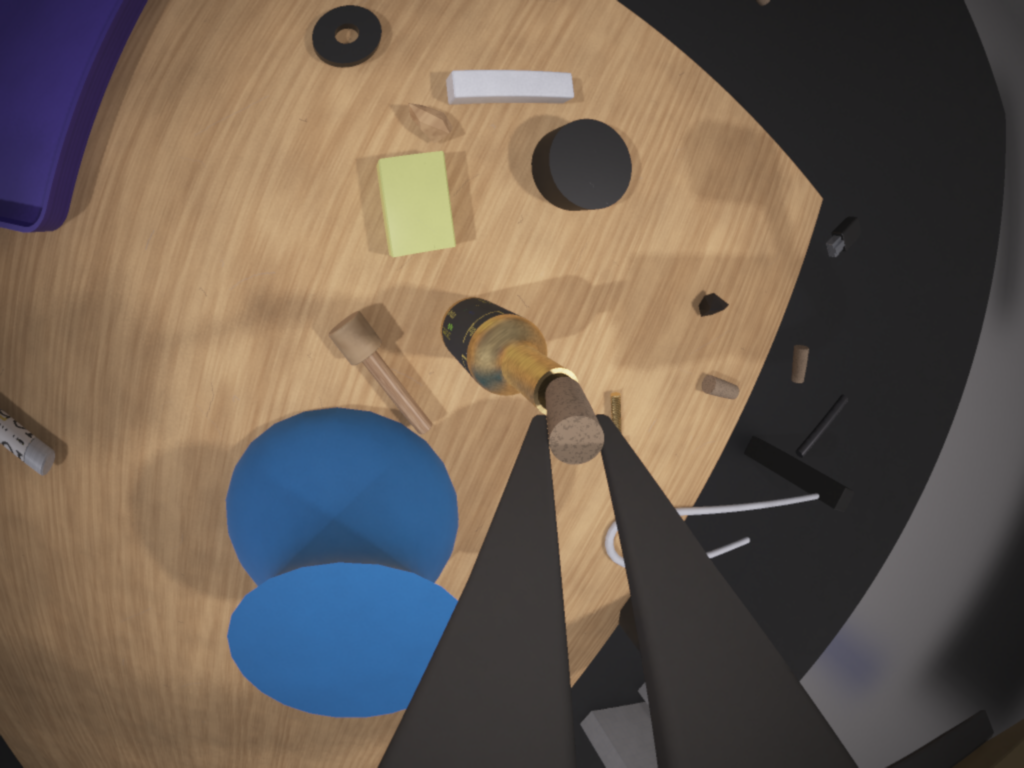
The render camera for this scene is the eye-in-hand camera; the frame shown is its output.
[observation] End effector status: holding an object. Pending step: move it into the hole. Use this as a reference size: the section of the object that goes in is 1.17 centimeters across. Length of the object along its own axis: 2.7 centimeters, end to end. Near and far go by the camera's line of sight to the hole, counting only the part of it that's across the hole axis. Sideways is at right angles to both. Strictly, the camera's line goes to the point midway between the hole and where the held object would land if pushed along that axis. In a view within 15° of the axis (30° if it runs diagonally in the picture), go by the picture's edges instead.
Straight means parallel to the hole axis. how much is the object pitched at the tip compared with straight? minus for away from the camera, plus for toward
-14°
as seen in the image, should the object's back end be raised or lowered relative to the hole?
it should be raised.
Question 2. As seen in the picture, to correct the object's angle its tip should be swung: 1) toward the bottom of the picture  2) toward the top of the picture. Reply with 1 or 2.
1
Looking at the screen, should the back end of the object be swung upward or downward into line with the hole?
upward
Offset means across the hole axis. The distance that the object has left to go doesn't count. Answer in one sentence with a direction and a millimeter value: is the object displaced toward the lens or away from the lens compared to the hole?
It is displaced 0.8 mm toward the lens.
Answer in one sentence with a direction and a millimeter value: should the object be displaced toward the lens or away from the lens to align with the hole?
It should be displaced 0.8 mm away from the lens.
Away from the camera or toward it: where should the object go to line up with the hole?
Away from it
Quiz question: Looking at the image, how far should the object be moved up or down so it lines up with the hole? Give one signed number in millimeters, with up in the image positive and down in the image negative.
-0.8 mm
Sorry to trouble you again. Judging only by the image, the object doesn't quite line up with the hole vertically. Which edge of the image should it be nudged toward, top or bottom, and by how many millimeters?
Bottom, 0.8 mm
